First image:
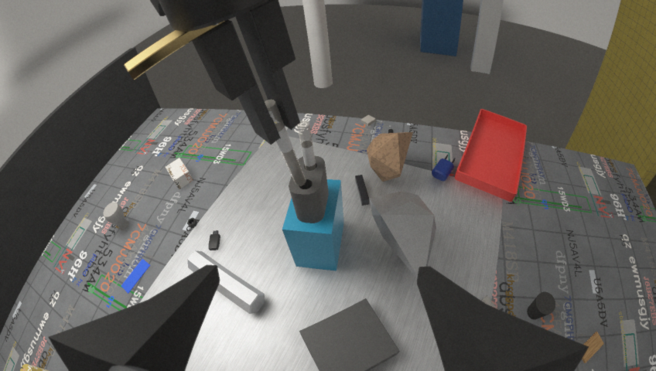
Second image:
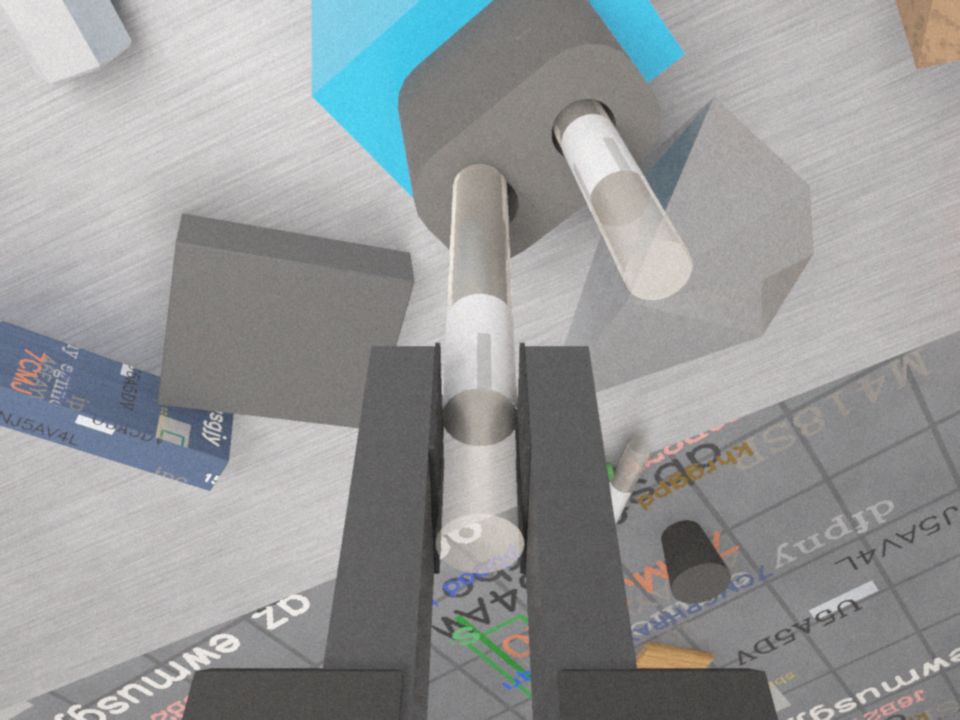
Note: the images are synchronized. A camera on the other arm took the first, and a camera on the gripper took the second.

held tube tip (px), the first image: (300, 181)
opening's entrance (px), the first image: (305, 184)
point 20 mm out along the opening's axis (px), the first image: (302, 168)
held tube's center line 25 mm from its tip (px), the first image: (293, 163)
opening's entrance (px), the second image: (487, 206)
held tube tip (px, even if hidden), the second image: (479, 186)
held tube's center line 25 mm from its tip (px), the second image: (479, 254)
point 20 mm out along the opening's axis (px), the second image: (503, 260)
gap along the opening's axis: 1 mm
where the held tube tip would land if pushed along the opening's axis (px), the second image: (479, 184)
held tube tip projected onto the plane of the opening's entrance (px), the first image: (300, 182)
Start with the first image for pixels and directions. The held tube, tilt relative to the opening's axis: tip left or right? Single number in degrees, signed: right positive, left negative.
7
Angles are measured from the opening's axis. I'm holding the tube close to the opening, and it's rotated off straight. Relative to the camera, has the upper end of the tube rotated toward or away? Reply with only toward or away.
toward
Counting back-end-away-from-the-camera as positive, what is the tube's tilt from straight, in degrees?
-4 degrees
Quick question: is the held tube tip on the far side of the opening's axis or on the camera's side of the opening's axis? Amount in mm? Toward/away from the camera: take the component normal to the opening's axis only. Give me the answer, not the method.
3 mm to the far side
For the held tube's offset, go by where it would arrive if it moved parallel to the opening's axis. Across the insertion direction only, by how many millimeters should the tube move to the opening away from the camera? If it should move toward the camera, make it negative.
-3 mm
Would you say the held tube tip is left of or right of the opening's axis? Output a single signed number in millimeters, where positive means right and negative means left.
-4
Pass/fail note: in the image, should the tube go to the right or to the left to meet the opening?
To the right
